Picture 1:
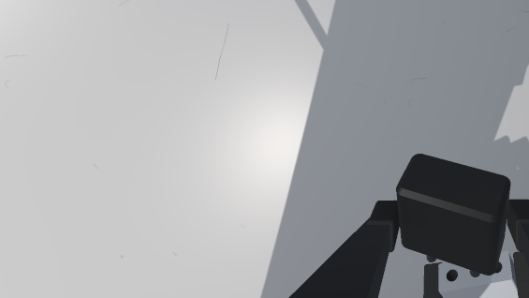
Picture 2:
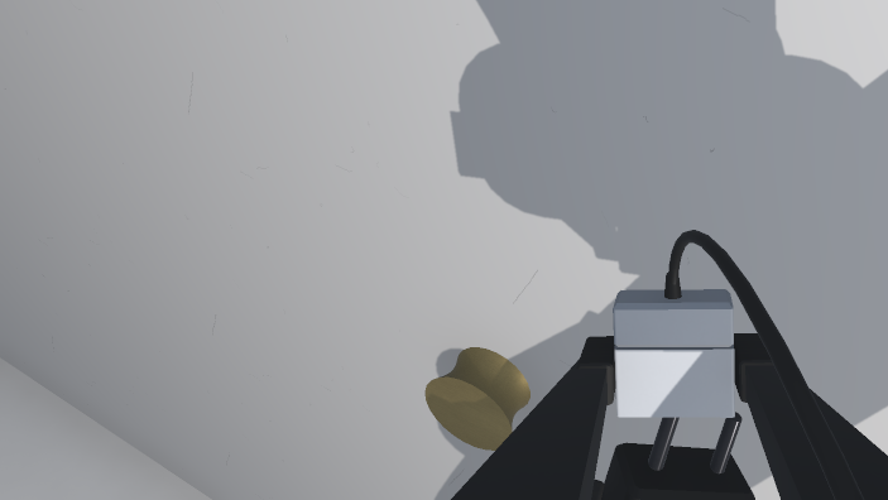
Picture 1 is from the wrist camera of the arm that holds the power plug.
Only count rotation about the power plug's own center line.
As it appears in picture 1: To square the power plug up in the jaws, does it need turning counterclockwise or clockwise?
counterclockwise
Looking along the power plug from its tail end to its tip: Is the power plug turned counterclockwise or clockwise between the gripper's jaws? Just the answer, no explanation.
clockwise
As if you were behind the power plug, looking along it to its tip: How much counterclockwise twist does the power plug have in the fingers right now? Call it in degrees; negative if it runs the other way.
-20
